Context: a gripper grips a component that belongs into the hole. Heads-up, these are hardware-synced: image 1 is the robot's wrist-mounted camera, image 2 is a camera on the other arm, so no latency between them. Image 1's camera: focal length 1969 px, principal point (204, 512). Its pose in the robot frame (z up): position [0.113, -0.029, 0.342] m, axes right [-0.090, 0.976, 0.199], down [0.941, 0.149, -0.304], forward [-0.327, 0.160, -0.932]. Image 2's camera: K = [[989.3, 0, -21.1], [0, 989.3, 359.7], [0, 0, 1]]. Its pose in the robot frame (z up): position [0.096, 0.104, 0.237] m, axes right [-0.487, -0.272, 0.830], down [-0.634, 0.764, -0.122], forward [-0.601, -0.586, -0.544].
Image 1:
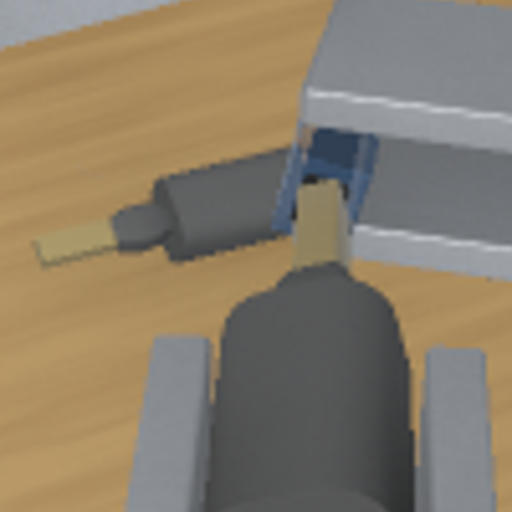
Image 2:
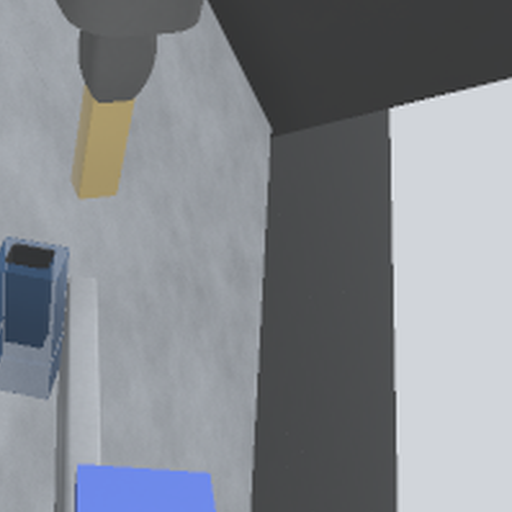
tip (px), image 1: (324, 205)
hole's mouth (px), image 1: (320, 204)
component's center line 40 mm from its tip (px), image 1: (312, 463)
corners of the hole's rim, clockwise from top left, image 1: (306, 173), (350, 186), (334, 235), (290, 221)
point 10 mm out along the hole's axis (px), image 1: (307, 260)
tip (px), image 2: (93, 188)
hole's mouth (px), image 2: (30, 256)
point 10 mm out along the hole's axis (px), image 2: (33, 194)
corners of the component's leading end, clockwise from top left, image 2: (69, 181), (107, 177), (117, 195), (78, 200)
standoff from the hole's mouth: 12.3 mm
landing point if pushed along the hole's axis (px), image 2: (86, 265)
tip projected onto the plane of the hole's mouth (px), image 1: (339, 138)
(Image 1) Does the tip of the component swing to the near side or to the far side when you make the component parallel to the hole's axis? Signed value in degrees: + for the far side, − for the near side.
-4
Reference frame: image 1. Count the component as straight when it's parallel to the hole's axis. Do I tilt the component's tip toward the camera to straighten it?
Yes.
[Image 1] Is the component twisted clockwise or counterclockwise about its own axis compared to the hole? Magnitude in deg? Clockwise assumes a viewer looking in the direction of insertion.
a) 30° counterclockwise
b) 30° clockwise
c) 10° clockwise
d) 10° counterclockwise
a
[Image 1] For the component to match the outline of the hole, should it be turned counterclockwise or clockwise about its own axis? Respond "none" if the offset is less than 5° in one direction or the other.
clockwise
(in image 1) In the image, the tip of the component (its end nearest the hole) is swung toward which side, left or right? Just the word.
left
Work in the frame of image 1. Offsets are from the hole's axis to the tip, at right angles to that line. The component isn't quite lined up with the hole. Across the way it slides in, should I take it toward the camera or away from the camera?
away
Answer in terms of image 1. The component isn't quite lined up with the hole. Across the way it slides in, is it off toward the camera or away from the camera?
toward
